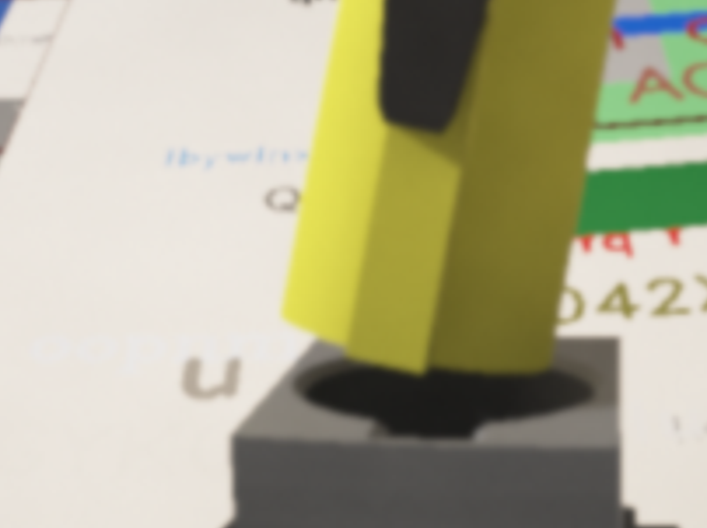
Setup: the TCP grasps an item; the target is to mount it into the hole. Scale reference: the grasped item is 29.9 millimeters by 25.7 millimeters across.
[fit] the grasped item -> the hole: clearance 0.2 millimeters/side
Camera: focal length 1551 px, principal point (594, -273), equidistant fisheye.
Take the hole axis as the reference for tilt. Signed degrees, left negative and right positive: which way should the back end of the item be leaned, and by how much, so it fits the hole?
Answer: -11°
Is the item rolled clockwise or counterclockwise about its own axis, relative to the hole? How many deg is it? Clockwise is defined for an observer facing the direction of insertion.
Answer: clockwise, 2°
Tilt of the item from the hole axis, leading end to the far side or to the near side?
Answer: near side
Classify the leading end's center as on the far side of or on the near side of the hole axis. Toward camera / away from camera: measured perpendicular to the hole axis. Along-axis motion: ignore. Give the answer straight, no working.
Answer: far side
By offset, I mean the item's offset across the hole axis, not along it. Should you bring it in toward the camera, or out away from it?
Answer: In toward the camera
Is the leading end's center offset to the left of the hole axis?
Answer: yes
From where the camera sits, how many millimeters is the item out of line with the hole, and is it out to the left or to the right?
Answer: 3.0 mm, to the left
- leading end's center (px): (415, 338)
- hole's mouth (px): (448, 382)
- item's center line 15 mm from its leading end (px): (443, 184)
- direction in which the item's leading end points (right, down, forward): [-0.18, 0.95, -0.25]
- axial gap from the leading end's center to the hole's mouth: 2.8 mm
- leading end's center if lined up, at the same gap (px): (448, 353)
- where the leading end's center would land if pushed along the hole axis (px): (416, 367)
